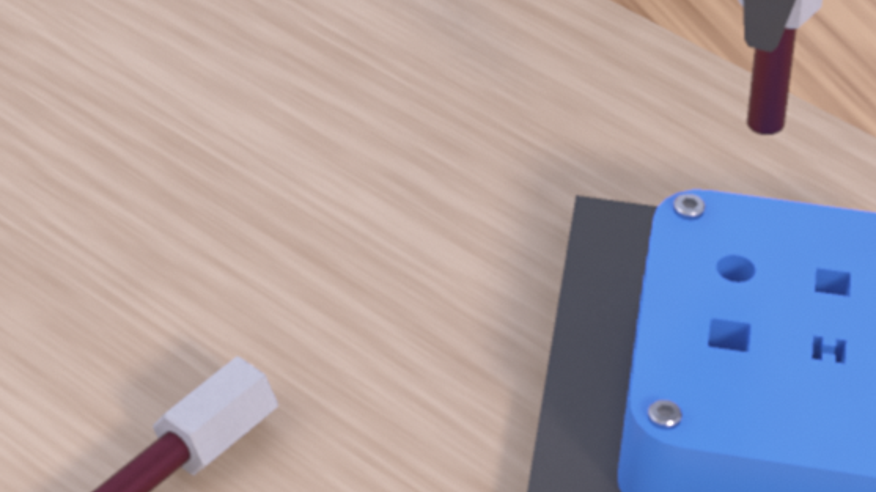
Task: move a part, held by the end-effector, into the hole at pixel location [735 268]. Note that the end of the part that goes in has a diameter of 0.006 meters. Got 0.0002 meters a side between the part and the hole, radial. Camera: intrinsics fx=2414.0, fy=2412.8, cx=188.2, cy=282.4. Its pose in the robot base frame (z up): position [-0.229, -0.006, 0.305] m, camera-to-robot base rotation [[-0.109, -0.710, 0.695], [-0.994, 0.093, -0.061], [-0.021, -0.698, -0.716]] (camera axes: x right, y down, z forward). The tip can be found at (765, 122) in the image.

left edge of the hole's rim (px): (716, 264)
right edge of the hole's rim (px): (755, 272)
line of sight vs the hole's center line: 46 degrees
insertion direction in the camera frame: [0.02, 0.70, 0.72]
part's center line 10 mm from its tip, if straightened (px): (775, 74)
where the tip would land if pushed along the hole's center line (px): (745, 224)

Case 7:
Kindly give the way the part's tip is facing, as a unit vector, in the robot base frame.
[0.01, -0.07, -1.00]

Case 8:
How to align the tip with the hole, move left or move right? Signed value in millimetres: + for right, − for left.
0

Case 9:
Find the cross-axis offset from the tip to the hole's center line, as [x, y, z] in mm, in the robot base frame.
[-9.7, 4.2, 0.0]

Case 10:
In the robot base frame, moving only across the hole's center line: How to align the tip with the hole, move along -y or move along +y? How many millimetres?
4 mm +y

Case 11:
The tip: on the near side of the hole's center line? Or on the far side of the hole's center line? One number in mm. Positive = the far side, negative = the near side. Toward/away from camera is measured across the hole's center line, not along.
11

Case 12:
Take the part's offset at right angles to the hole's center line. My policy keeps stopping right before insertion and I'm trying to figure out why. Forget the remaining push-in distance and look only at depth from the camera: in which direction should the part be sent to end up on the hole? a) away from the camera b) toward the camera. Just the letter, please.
b

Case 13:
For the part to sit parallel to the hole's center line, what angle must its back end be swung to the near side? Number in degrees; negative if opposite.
-2
